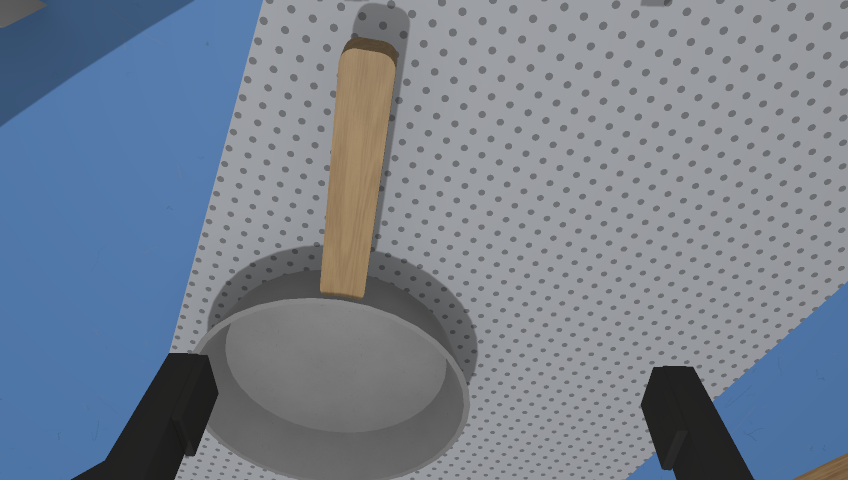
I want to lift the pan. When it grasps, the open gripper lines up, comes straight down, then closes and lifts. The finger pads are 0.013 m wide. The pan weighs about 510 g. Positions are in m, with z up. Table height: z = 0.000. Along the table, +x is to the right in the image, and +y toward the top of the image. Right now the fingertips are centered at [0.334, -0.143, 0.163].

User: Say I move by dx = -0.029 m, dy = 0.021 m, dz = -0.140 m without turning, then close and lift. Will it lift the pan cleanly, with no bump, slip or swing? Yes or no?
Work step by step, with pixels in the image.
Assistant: Open fingertips: [240, 69] and [488, 74]
Their height above the table: 0.023 m
Way in: clear.
The fingers overlap it by 0.008 m from their tips.
Width at the pads: 0.023 m
Once gripped, the pads press on it about 5° from head-on.
Weight: about 510 g
Center of mass: [336, 361], 0.183 m horizontally from the middle of where it's gripped
That's more twist than the pads can resist.
Answer: No

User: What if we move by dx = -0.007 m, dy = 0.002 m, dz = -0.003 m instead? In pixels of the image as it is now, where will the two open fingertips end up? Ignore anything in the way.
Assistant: [187, 358] and [615, 369]

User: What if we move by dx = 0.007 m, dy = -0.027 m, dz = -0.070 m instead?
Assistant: [312, 273] and [595, 280]

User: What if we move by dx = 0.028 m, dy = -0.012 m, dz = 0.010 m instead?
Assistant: [332, 446] and [769, 459]

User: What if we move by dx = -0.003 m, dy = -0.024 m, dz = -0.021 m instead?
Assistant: [243, 374] and [595, 384]

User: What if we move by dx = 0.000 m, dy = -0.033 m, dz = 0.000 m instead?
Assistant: [240, 459] and [618, 470]

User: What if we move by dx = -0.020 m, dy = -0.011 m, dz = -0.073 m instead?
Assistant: [229, 229] and [520, 236]
